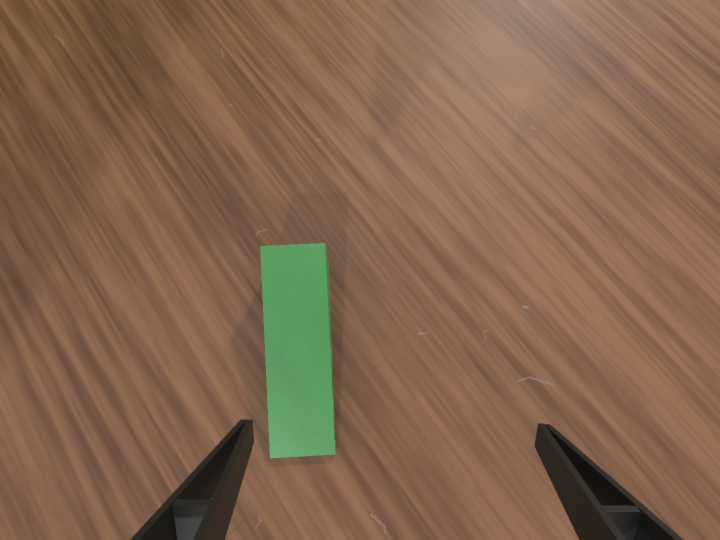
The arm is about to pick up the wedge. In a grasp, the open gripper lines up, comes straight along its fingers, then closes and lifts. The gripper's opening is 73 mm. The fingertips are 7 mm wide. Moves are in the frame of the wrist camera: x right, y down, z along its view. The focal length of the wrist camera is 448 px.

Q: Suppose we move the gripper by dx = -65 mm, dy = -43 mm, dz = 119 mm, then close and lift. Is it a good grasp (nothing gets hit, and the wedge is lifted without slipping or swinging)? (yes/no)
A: no

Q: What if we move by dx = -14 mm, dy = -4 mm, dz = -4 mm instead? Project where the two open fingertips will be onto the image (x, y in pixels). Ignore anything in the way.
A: [192, 419] and [485, 424]

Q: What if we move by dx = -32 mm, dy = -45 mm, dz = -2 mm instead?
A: [124, 254] and [412, 258]

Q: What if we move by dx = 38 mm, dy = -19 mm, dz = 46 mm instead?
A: [387, 332] and [589, 335]

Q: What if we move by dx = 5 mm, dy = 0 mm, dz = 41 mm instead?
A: [295, 388] and [503, 391]

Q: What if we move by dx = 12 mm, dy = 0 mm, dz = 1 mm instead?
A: [300, 429] and [580, 433]
